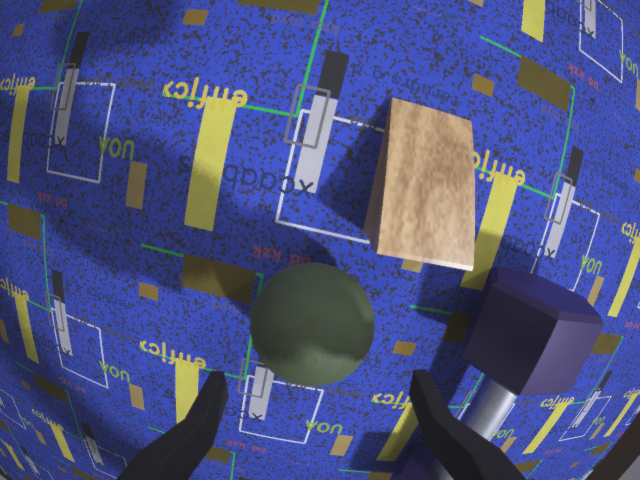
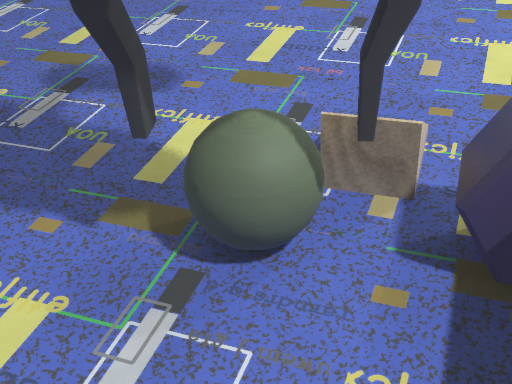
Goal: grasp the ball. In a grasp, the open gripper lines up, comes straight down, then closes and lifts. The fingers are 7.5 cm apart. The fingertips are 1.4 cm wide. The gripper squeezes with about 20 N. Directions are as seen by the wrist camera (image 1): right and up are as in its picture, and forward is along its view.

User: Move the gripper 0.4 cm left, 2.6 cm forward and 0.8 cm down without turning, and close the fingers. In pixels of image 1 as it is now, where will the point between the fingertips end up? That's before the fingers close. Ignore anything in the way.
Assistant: (309, 379)

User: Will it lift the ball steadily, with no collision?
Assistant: No
